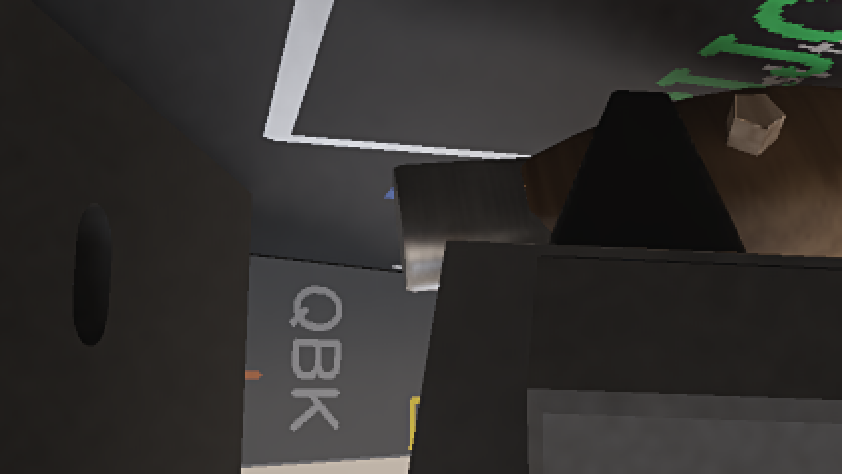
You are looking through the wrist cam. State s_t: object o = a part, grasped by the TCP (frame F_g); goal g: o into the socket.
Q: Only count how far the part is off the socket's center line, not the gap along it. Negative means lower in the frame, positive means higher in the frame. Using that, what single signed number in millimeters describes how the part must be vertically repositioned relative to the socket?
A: -4.1 mm
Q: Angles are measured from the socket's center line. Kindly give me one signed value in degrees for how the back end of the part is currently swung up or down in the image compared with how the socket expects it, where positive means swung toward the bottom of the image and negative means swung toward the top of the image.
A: -5°
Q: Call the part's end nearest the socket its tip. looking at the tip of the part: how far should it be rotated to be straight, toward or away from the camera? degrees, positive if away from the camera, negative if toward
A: +9°
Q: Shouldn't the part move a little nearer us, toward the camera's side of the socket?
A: No
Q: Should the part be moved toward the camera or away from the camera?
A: away from the camera
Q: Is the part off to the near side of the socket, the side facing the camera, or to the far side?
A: near
